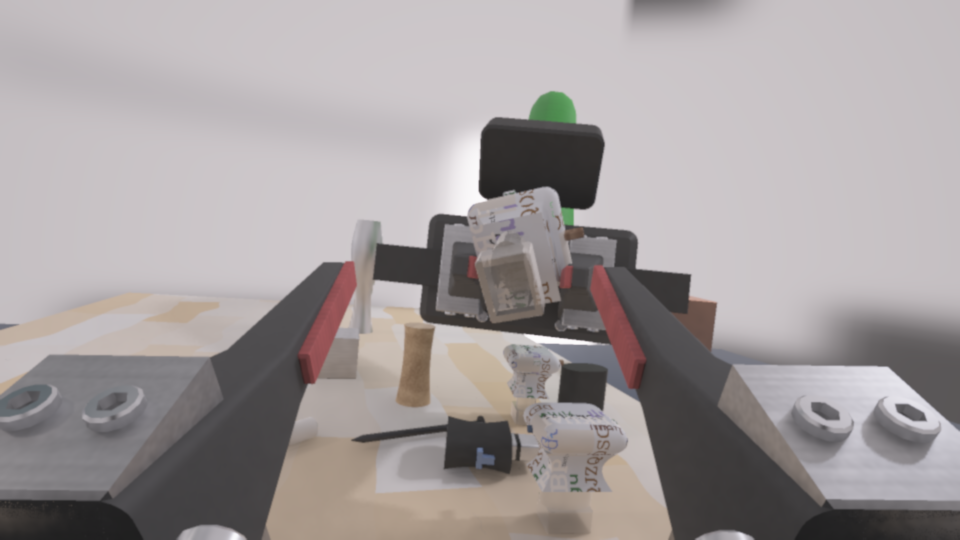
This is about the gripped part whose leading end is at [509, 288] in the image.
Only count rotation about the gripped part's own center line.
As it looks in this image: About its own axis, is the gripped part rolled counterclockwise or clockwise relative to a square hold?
Counterclockwise
